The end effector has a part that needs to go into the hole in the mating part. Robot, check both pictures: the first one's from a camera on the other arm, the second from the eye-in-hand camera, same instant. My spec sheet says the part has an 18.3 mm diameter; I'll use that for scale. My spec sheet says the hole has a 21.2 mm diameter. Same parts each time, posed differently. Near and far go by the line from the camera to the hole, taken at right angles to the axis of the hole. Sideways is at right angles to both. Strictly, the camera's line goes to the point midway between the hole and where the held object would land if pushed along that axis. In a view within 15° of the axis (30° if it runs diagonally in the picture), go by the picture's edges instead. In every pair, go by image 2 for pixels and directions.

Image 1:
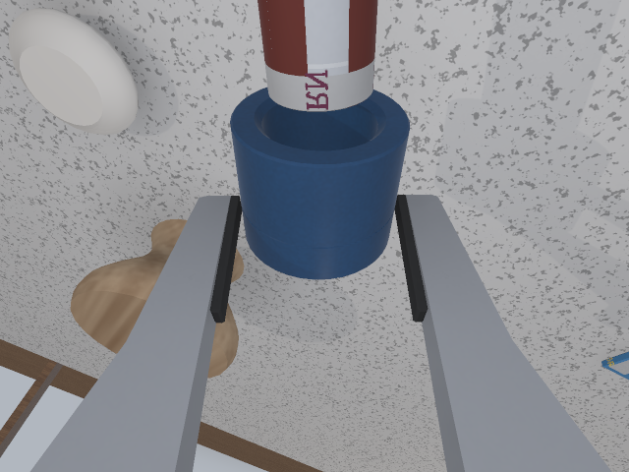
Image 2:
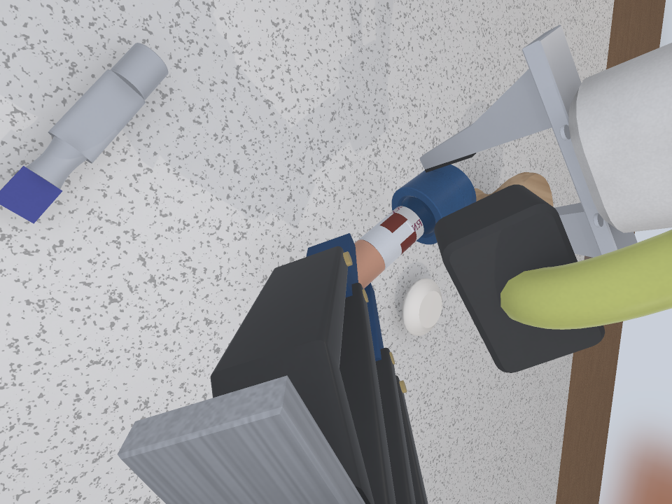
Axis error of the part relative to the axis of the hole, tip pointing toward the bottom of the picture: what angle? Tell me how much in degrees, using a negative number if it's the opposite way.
-2
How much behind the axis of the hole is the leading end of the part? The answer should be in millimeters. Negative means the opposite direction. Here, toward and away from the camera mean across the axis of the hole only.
+1.1

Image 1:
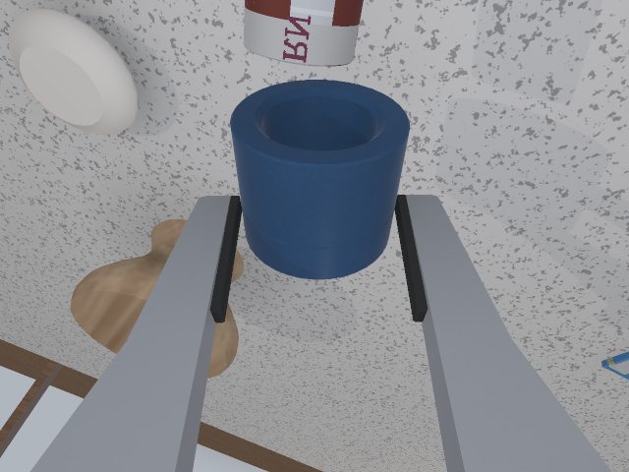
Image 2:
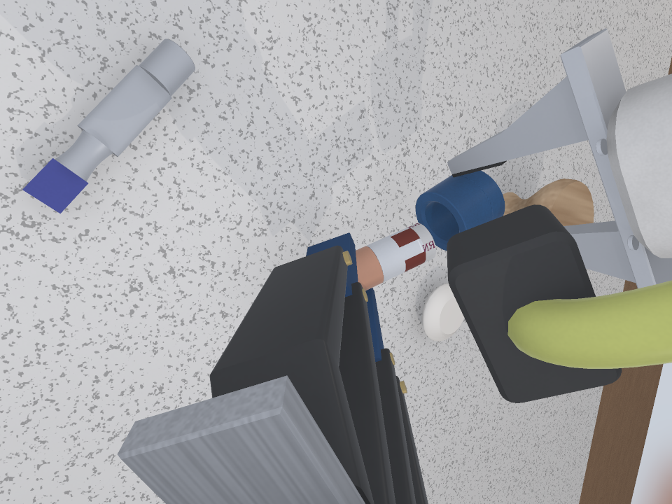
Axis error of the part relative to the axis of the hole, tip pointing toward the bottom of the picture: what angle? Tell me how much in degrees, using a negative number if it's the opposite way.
+9
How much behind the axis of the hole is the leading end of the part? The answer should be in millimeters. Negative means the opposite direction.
+3.3

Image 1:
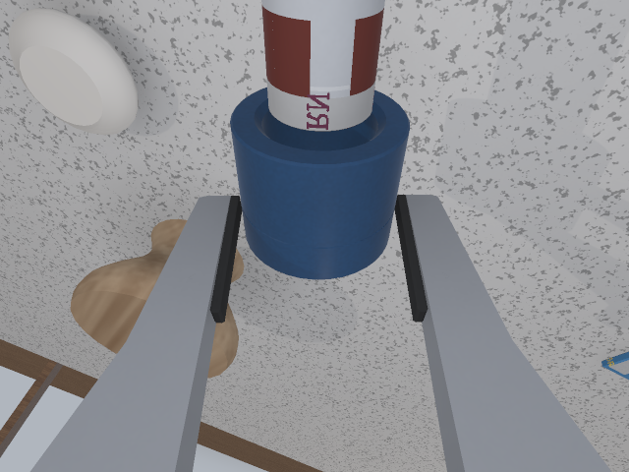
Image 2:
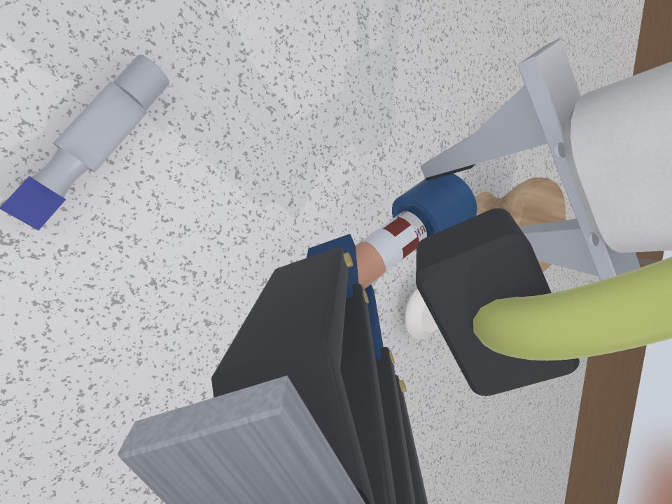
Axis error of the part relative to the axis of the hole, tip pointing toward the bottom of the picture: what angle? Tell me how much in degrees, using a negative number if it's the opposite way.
0
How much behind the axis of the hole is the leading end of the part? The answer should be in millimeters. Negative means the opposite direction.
0.0

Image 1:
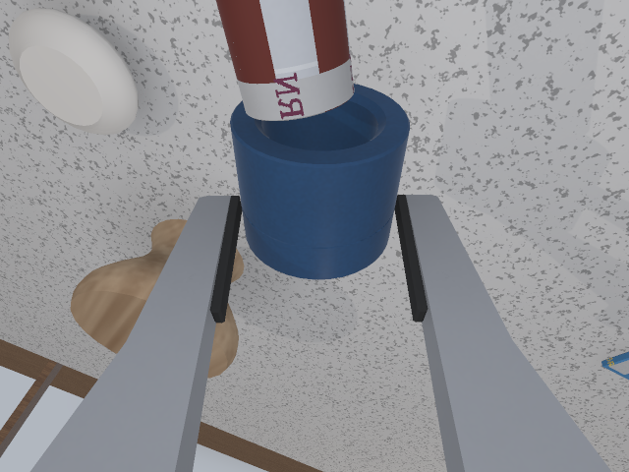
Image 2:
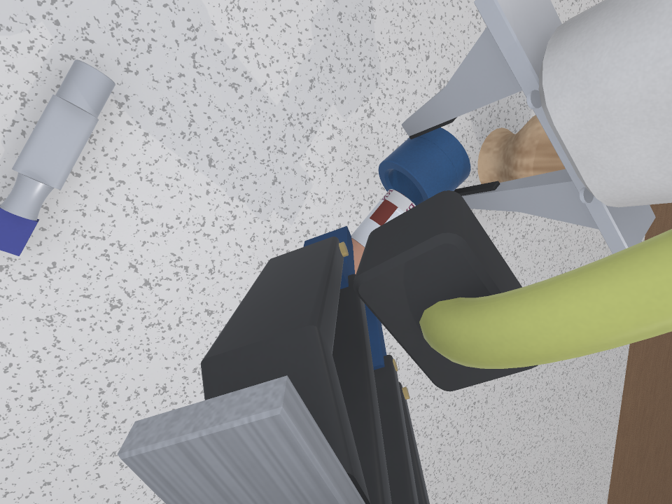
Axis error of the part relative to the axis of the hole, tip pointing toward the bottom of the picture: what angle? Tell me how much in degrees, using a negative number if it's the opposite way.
-7
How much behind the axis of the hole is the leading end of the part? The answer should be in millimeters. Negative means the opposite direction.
-2.4

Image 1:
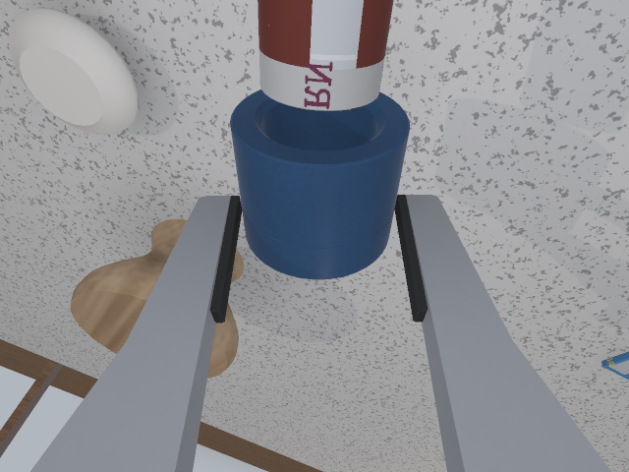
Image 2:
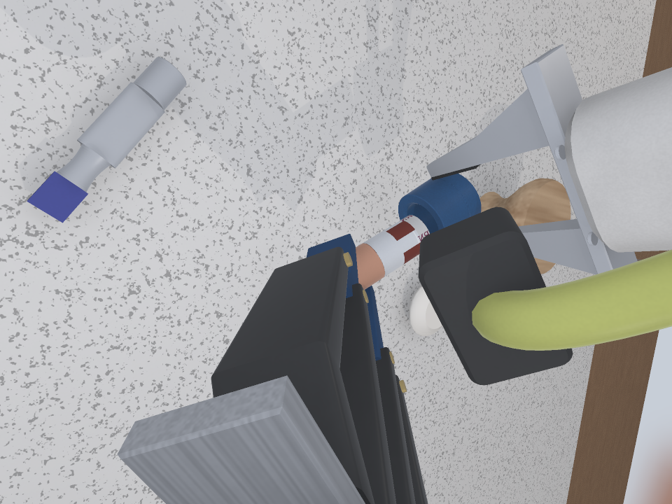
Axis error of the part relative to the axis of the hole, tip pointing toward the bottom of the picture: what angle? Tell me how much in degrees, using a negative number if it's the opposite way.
+3
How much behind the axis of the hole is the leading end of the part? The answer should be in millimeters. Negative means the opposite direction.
-6.4
